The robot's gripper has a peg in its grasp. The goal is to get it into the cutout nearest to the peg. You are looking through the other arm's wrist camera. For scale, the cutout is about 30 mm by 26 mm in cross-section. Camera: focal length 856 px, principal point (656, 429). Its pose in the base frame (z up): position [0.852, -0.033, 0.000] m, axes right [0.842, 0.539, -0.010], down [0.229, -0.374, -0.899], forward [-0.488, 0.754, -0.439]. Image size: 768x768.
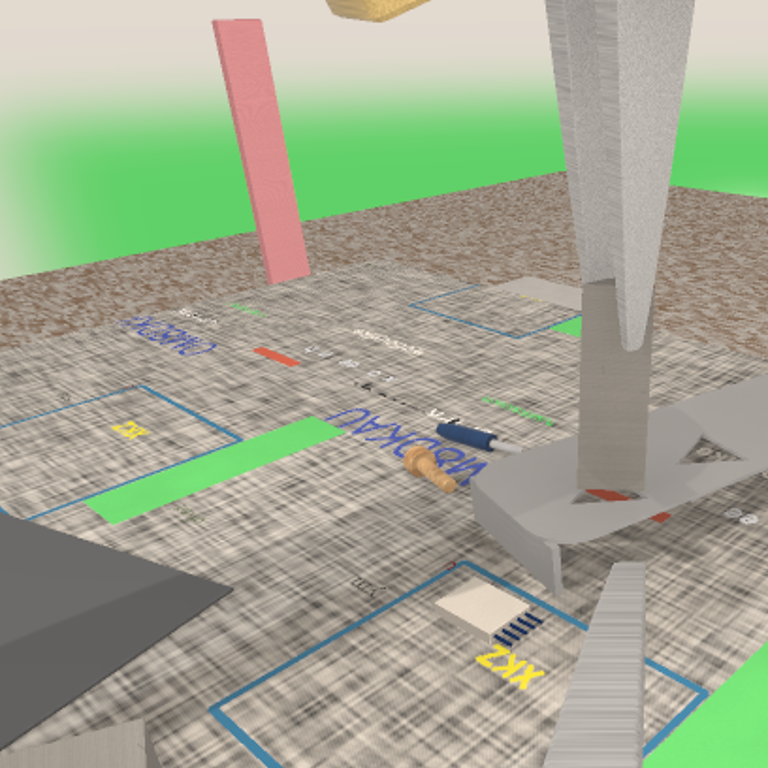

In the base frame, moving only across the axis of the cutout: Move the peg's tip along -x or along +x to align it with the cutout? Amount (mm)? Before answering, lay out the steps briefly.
Move right ≈ -1.5 mm, along [0.80, 0.60, 0.00]
Move to the far side ≈ 0.2 mm, along [-0.60, 0.80, 0.00]
x: -1.5 × 0.8 + 0.2 × -0.6 = -1.3 mm
Final answer: 1.3 mm -x
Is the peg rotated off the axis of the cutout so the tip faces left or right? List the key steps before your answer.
Tip at (610, 482)
50 mm back along its center line: (616, 353)
If it were straight, that would be at (606, 358)
The difference has a component of 10.3 px right
At about 2.82 px/mm, that's 10.3 / 2.82 = 3.7 mm
Its back end leans asin(3.7 / 50) = 4° that way, so its tip points left
Final answer: Left
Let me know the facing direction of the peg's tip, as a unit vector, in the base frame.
[0.01, -0.14, -0.99]
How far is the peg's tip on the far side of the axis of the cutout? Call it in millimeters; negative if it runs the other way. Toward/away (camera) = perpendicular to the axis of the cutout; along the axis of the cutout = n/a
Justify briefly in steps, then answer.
Tip at (610, 482), cutout at (607, 489)
Gap along the axis ≈ 3.2 mm
Pushed straight in, it lands at (611, 489)
Its miss has a component of 0.2 px to the near side
Scale that way ≈ 1.32 px/mm
Offset = 0.2 / 1.32 = 0.2 mm
Final answer: -0.2
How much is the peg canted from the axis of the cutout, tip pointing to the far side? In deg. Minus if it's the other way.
-7
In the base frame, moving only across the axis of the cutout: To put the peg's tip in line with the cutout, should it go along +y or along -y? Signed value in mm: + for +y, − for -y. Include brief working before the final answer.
Move right ≈ -1.5 mm, along [0.80, 0.60, 0.00]
Move to the far side ≈ 0.2 mm, along [-0.60, 0.80, 0.00]
y: -1.5 × 0.6 + 0.2 × 0.8 = -0.7 mm
Final answer: -0.7
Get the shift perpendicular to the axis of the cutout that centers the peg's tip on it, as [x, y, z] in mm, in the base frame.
[-1.3, -0.8, 0.0]
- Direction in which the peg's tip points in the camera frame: [-0.05, 0.94, 0.32]
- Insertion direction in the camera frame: [0.01, 0.90, 0.44]
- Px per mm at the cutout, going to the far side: 1.3
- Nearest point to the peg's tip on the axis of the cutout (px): (606, 482)
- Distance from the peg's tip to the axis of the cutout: 1.5 mm
